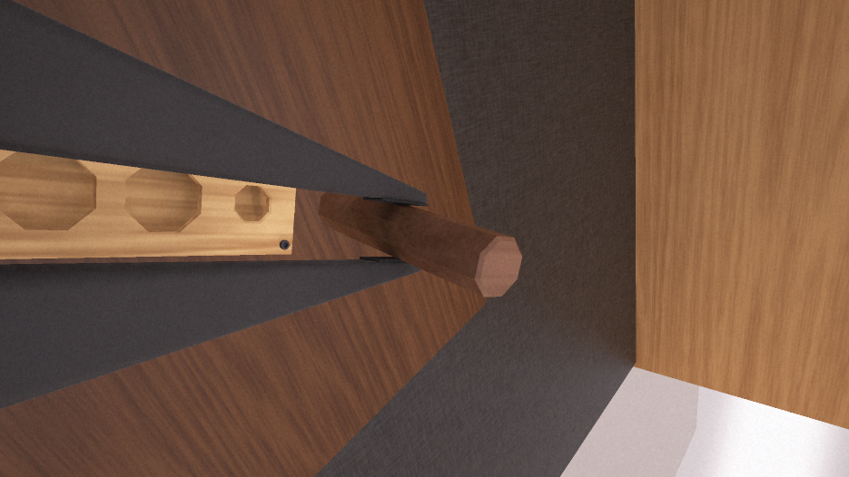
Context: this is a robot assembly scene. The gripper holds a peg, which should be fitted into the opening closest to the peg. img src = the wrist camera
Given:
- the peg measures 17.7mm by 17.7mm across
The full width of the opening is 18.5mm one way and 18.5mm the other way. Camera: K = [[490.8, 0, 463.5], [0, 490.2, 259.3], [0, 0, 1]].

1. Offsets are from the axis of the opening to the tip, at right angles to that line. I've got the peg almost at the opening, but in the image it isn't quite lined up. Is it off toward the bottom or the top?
top
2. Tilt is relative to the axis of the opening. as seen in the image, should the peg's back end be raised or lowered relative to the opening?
it should be raised.
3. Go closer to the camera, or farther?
Farther.
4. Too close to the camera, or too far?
Too close.
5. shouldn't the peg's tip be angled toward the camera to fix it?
yes
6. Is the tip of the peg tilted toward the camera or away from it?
away
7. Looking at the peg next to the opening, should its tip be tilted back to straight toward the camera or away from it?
Its tip should be tilted back toward the camera.
